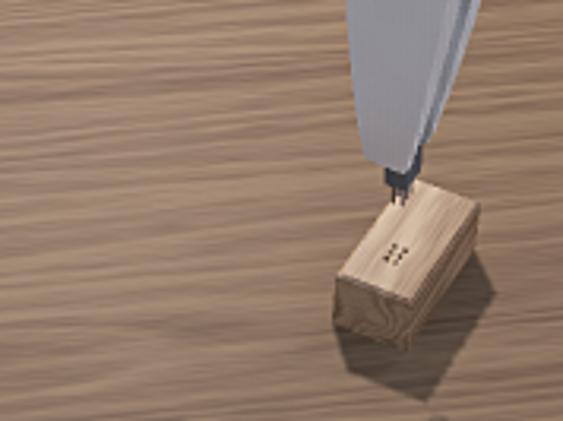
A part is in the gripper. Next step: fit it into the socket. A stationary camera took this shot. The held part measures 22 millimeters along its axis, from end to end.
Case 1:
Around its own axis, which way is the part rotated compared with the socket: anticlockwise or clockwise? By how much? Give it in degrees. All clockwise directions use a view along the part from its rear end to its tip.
Unclear from this view: somewhere between 31° clockwise and 13° anticlockwise. I'd look again from closer, or from another side.

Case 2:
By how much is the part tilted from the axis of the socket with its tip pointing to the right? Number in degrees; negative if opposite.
4

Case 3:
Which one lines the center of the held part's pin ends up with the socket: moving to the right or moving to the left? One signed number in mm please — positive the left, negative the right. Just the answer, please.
0.1

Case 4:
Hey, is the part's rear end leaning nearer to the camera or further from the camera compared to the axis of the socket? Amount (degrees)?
Can't tell exactly from this view: somewhere between 7° nearer and 29° further. A closer look or another angle would help.

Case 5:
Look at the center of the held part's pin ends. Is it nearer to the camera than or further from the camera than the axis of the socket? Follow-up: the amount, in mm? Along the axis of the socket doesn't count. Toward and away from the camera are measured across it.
nearer, 0.7 mm
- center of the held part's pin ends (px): x=402, y=197
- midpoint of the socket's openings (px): x=395, y=254
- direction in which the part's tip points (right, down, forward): [0.03, 0.68, 0.73]
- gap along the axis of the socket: 20.4 mm
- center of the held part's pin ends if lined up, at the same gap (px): x=402, y=195
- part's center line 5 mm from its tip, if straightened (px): x=403, y=182
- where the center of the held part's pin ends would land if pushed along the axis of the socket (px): x=395, y=256
